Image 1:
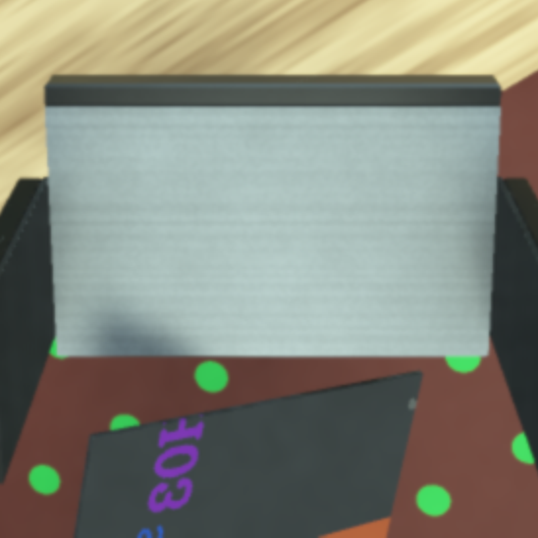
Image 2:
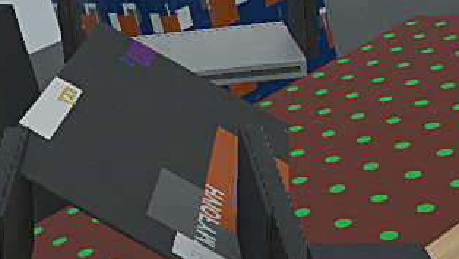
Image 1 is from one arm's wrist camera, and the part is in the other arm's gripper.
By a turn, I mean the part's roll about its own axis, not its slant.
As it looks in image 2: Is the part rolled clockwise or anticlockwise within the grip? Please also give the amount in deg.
clockwise, 28°

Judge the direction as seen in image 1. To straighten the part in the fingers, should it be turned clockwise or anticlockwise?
clockwise
